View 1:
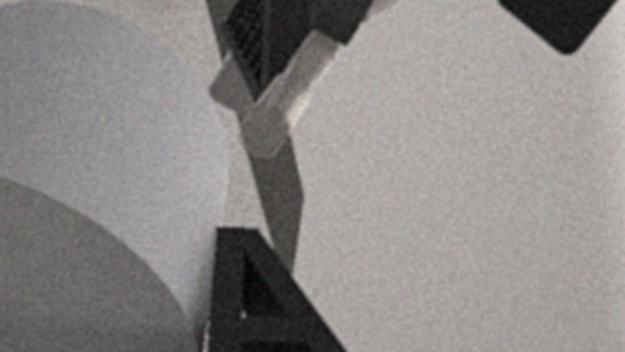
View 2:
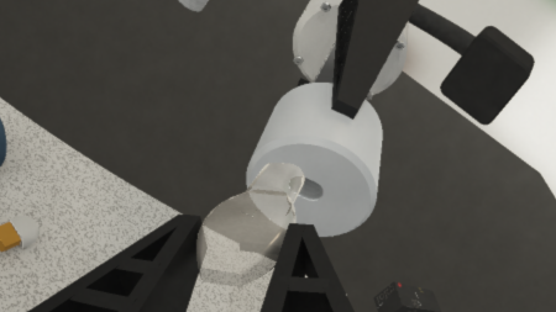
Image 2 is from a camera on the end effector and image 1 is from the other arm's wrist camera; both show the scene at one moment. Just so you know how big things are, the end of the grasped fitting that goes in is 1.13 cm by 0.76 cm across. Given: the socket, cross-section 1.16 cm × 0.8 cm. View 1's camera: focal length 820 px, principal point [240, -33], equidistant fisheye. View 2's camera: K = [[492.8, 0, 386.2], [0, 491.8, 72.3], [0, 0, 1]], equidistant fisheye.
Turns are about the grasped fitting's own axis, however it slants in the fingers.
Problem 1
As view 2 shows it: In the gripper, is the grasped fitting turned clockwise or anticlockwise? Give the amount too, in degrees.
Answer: 1° clockwise
